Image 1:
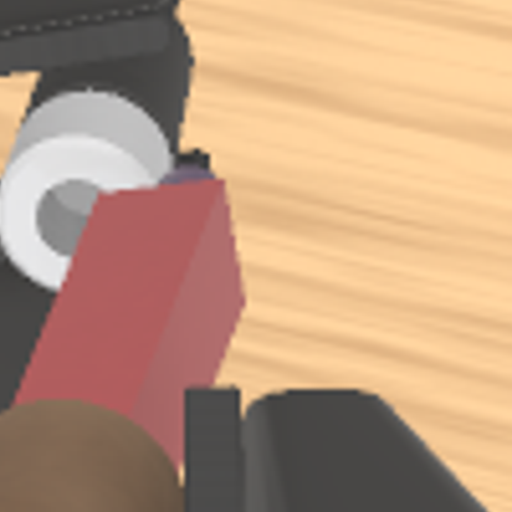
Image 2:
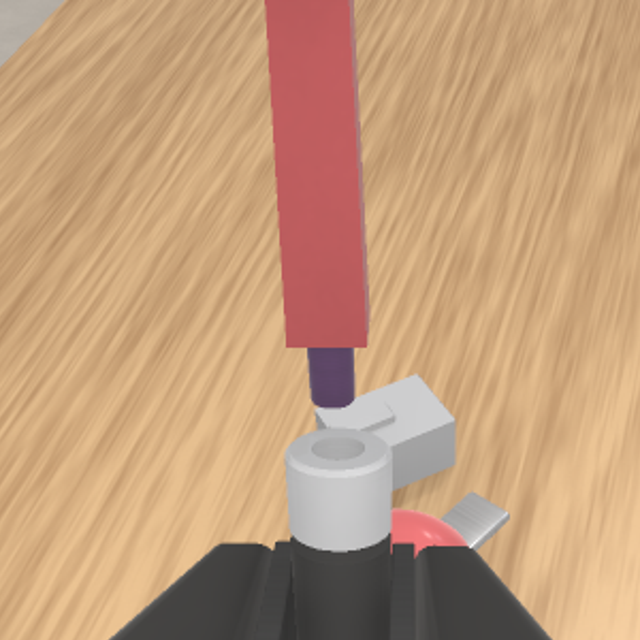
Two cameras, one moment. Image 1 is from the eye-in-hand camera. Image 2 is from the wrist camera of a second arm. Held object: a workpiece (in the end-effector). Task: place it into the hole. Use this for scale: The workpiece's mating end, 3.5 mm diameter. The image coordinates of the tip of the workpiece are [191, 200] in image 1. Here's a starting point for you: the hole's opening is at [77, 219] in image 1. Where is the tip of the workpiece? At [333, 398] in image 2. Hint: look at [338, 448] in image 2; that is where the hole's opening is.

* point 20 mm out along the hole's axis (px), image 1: [25, 411]
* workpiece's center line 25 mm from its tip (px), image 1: [91, 452]
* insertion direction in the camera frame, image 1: [0.08, -0.53, 0.85]
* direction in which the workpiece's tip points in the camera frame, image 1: [0.17, -0.52, 0.84]
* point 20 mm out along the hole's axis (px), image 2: [328, 155]
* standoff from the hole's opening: 1.5 mm
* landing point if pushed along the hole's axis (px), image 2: [333, 416]
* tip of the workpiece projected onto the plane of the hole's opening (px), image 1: [193, 188]

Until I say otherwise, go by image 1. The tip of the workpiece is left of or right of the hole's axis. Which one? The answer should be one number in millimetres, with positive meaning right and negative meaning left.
5.0

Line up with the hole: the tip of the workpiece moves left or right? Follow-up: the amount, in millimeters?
left, 5.0 mm

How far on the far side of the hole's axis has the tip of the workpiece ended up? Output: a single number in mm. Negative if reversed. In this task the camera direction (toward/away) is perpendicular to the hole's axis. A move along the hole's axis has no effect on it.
-2.8

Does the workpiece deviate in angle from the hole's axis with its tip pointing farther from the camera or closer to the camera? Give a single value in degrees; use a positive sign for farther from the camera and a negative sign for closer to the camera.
-1

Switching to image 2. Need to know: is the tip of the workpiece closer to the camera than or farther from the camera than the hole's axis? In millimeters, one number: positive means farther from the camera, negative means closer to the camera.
5.7
